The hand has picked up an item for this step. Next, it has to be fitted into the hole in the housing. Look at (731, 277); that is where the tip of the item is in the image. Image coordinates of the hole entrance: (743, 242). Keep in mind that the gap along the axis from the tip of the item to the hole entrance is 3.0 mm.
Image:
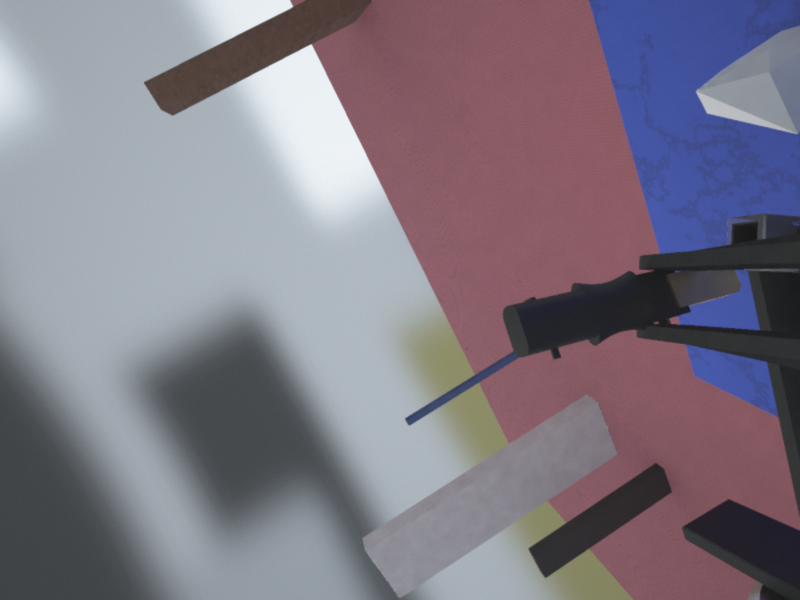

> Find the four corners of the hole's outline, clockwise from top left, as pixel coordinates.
(733, 225), (756, 222), (755, 259), (731, 261)
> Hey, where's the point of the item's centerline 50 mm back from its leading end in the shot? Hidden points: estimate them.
(556, 321)
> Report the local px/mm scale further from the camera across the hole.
4.0
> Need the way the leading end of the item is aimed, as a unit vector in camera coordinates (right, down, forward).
[0.91, -0.19, 0.36]
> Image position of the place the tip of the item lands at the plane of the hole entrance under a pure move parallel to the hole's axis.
(741, 277)
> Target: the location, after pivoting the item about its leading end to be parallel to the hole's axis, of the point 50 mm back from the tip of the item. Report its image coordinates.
(538, 269)
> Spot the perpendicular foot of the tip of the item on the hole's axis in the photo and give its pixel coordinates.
(733, 241)
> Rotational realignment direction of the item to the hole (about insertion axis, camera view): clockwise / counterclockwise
clockwise
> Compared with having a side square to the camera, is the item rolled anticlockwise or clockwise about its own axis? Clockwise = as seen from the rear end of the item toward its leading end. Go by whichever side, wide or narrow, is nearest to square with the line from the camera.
anticlockwise
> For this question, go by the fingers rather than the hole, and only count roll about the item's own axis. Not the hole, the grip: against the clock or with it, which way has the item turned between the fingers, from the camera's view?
against
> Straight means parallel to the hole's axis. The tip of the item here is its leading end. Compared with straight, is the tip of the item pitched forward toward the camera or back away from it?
The tip is pitched back away from the camera.
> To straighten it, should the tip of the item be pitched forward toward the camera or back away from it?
The tip should be pitched forward toward the camera.
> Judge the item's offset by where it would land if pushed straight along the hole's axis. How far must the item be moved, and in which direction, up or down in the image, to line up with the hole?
8 mm up
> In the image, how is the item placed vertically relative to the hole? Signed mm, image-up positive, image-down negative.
-8 mm
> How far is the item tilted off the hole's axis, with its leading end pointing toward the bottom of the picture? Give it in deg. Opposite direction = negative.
-11
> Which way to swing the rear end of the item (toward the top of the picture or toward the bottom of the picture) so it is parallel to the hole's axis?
up
